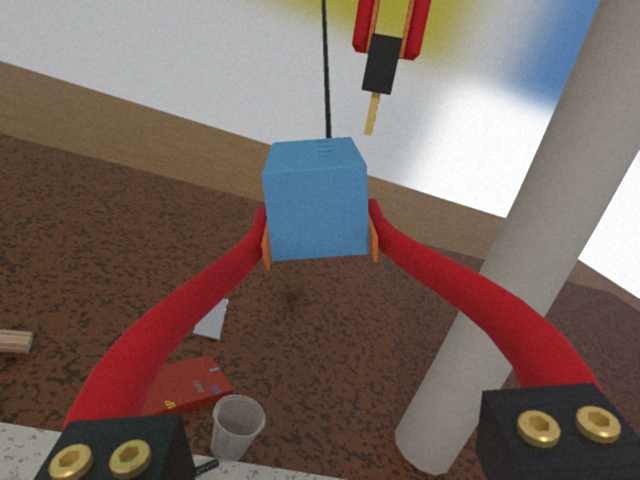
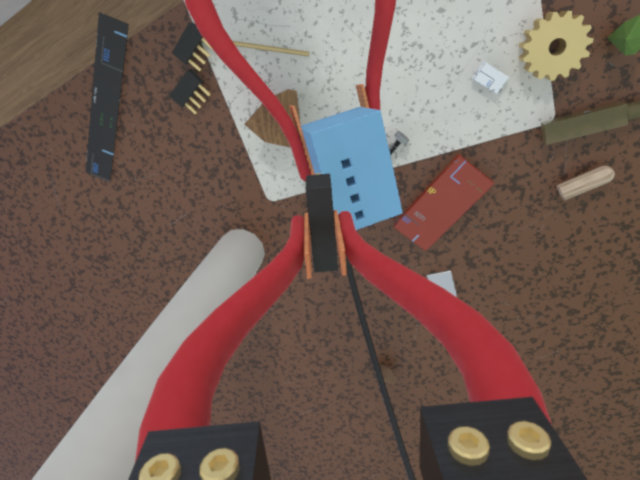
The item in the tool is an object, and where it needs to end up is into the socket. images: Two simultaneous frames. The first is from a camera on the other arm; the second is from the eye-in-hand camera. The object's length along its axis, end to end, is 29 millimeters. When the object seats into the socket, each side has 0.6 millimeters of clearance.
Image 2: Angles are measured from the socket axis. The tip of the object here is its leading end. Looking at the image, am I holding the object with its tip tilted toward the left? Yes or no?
No

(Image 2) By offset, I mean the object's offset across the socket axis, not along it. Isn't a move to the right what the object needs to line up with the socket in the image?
Yes

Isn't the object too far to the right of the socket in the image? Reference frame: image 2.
No
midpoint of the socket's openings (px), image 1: [324, 147]
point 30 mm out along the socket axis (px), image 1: [318, 55]

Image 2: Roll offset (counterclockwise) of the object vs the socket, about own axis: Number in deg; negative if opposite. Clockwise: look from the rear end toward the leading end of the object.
-10

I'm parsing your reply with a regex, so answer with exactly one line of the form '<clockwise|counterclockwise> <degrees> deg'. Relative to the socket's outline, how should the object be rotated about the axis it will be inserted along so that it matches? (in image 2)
counterclockwise 10 deg
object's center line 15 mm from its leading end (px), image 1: [378, 85]
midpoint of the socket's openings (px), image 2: [353, 190]
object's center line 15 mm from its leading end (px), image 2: [321, 217]
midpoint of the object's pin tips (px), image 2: [321, 203]
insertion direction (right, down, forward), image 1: [0.07, 0.91, 0.40]

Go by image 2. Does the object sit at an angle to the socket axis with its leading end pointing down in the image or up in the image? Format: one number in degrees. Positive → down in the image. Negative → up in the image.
-5

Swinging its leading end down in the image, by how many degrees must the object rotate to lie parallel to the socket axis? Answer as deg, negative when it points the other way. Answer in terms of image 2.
5
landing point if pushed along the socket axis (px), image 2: [318, 200]
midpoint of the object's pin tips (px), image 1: [369, 130]
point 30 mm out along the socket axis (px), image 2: [377, 209]

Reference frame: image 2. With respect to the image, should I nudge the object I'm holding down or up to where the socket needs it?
up

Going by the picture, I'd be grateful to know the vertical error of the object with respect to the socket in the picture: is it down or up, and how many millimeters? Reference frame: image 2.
Down, 3.6 mm
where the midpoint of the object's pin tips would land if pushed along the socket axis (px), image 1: [369, 145]
